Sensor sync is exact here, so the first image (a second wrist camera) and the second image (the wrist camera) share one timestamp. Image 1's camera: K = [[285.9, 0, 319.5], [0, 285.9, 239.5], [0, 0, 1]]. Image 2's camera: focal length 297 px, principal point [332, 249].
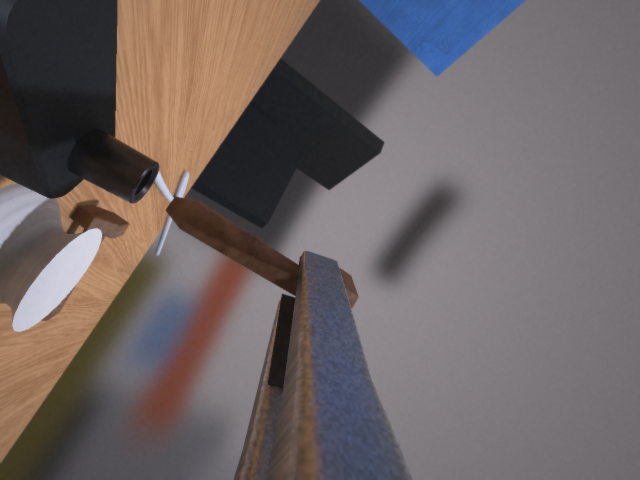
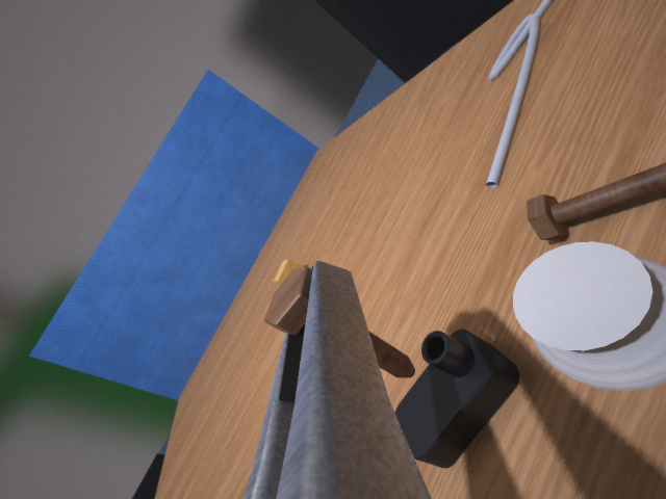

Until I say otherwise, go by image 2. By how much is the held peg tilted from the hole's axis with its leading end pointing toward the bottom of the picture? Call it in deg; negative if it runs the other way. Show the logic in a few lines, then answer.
Leading end at [410, 371]
50 mm back along its center line: [313, 311]
If it were straight, that would be at [304, 323]
The difference has a component of 14.6 px toward the top of the picture
At about 3.02 px/mm, that's 14.6 / 3.02 = 4.8 mm
Its back end leans asin(4.8 / 50) = 6° that way, so its leading end points toward the bottom of the picture
Answer: 6
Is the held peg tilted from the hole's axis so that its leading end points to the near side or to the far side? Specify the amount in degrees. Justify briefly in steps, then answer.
If it were straight, the held peg would be seen about 48° from end-on
It's seen about 45° from end-on
Its back end leans 48 - 45 = 3° to the near side, so its leading end points to the far side
Answer: far side, 3°
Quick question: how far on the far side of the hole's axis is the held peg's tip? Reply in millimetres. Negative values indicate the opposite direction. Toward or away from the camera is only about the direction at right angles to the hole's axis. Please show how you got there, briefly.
Image 2: leading end at [410, 371], hole at [433, 346]
Image 1: leading end at [170, 203], hole at [146, 183]
Let g be the gap along the axis, d the offset away from image 2's camera, and s the offset downward in image 2
s ≈ 13.3 mm
In image 2 it looks 4.1 mm out along the axis: 0.71 g + 0.7 d - 0.05 s = 4.1
In image 1 it looks 1.5 mm across the axis (down is positive): -0.98 d - 0.2 s = 1.5
Solving: g = 10.9 mm, d = -4.2 mm
Answer: -4.2
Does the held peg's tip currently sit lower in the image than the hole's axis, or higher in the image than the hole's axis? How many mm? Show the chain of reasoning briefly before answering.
Leading end at [410, 371], hole at [433, 346]
Gap along the axis ≈ 10.8 mm
Pushed straight in, it lands at [429, 380]
Its miss has a component of 32.2 px toward the bottom of the picture
Scale that way ≈ 2.42 px/mm
Offset = 32.2 / 2.42 = 13.3 mm
Answer: lower, 13.3 mm
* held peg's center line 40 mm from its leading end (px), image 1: [287, 274]
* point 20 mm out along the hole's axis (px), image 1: [207, 217]
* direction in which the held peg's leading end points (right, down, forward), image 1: [-0.75, -0.53, -0.39]
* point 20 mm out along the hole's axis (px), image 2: [399, 329]
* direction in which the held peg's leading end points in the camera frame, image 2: [0.75, 0.55, 0.36]
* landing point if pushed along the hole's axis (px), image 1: [130, 181]
